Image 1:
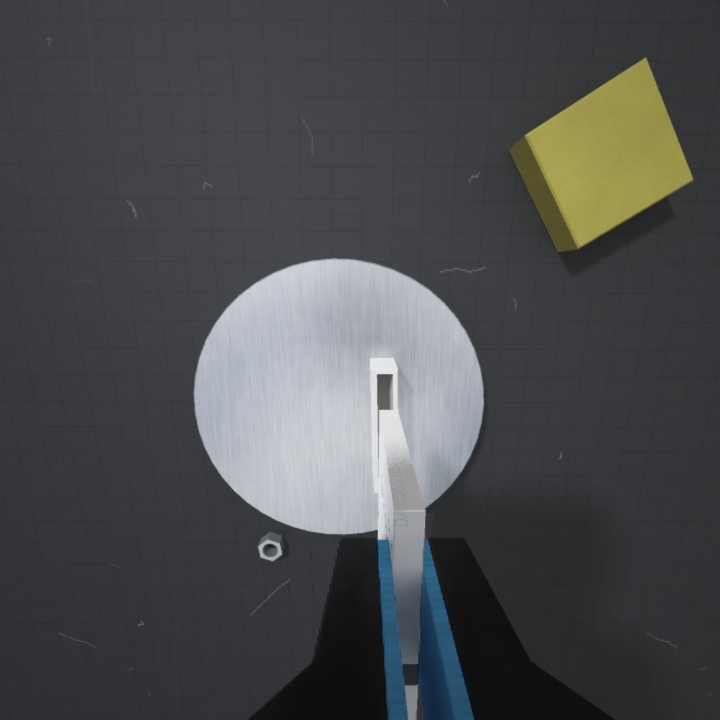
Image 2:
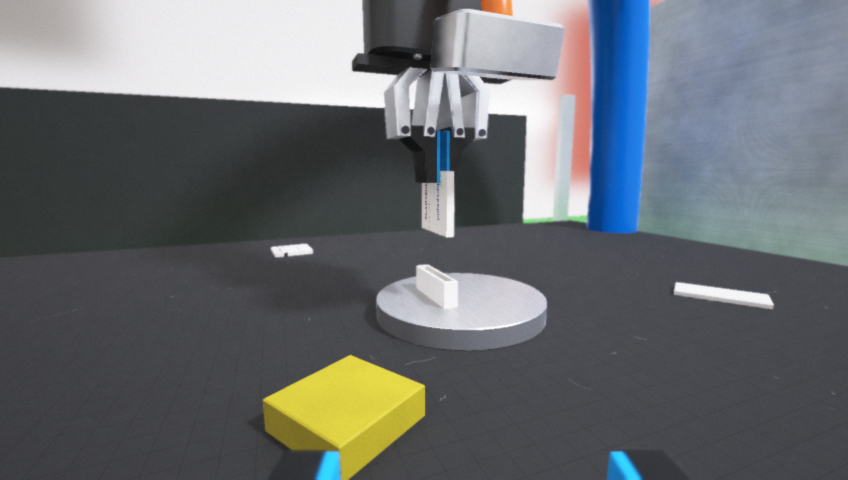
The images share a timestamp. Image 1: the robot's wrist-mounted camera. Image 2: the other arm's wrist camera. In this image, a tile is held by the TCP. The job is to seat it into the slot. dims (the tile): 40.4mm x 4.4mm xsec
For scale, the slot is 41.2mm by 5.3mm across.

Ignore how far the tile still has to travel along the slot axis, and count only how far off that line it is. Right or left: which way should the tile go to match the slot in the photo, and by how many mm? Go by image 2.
Left, 0.9 mm
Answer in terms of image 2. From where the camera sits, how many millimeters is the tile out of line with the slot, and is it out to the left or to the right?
0.9 mm, to the right
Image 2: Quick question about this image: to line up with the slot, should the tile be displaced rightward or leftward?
It should be displaced leftward.
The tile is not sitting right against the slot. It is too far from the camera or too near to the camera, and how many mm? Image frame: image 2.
Too far from the camera, by 1.9 mm.
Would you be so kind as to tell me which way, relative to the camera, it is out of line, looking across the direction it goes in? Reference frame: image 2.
Away from the camera
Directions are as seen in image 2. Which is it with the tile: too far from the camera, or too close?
Too far from the camera, 1.9 mm.
